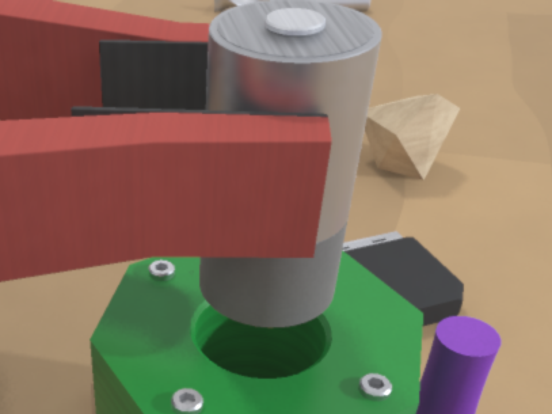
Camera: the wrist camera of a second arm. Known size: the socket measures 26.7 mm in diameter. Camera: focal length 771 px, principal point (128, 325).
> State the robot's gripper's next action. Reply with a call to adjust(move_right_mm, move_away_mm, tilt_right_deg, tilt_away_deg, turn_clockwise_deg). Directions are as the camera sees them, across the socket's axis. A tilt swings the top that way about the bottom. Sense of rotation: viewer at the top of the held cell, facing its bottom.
adjust(-0.2, -0.2, 0, 0, 0)
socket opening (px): (260, 329)
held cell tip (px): (265, 285)
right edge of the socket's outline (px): (326, 336)
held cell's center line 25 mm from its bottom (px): (278, 171)
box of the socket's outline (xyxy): [194, 288, 326, 375]
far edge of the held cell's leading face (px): (270, 247)
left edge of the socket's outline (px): (195, 322)
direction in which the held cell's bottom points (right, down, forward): [0.03, 0.75, 0.66]
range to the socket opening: 16.0 cm
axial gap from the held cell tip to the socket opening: 11 mm
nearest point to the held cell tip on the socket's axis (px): (264, 285)
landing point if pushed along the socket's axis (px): (261, 328)
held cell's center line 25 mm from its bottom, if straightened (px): (278, 171)
